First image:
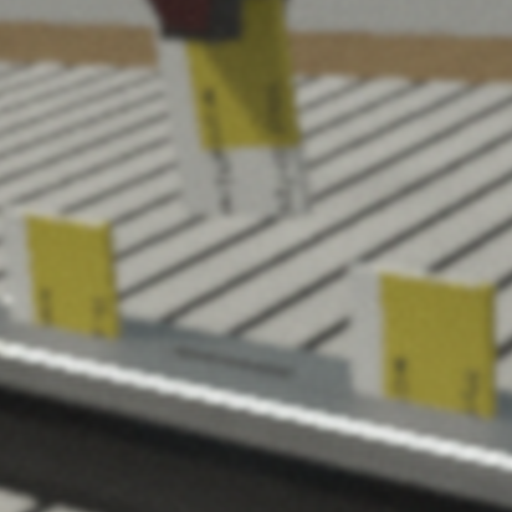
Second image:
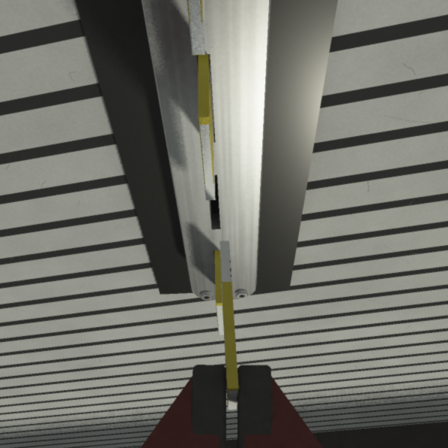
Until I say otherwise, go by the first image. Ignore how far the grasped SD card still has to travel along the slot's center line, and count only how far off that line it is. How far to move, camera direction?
6.6 mm away from the camera.

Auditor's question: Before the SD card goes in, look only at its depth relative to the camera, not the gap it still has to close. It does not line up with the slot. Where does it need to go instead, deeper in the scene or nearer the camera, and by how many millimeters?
Deeper in the scene, 6.6 mm

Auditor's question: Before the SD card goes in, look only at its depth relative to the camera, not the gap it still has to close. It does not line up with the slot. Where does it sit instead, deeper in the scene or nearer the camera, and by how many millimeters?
Nearer the camera, 6.6 mm

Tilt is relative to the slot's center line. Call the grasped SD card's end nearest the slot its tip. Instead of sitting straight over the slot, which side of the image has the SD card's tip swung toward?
Right

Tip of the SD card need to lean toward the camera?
No

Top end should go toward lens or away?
toward

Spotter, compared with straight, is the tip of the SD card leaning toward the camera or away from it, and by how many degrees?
Toward the camera, 4°

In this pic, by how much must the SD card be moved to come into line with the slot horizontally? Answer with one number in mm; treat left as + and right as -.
+3.7 mm

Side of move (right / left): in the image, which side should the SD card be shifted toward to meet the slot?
Left

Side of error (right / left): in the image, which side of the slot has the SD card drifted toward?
Right
